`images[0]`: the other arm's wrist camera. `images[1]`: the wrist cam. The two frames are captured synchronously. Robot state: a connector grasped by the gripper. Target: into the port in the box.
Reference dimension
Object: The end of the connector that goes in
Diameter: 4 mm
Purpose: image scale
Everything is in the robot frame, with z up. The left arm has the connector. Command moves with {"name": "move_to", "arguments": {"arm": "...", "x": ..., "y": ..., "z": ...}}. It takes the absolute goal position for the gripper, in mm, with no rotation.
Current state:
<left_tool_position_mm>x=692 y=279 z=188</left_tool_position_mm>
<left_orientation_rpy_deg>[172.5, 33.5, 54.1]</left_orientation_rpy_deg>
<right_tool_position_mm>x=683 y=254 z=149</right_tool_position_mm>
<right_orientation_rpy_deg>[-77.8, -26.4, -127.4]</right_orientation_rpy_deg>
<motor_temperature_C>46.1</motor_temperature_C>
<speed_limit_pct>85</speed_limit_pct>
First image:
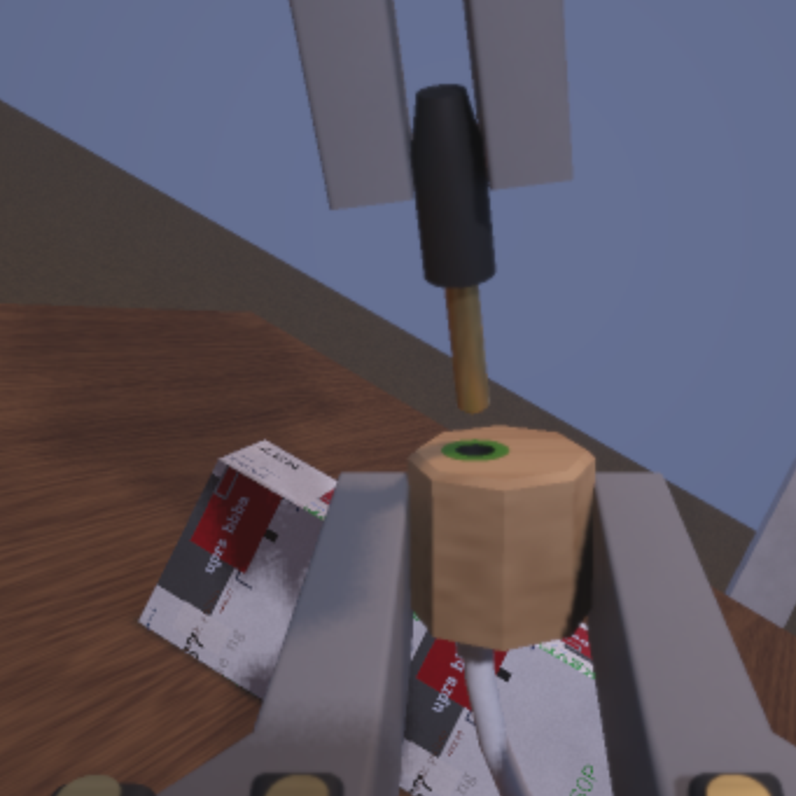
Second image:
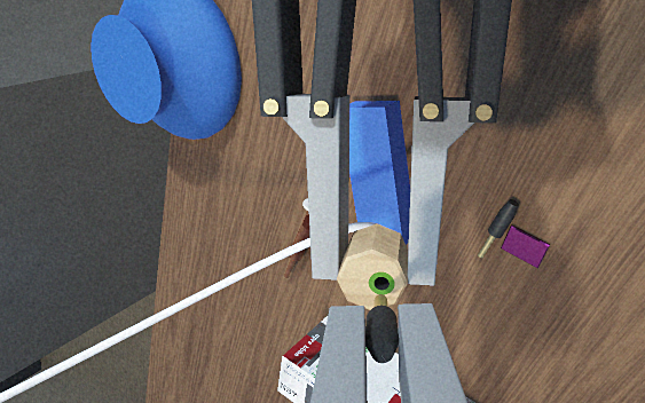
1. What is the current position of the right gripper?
x=683 y=254 z=149

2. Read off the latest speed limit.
85%

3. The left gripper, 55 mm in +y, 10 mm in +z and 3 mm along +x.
{"name": "move_to", "arguments": {"arm": "left", "x": 695, "y": 334, "z": 198}}
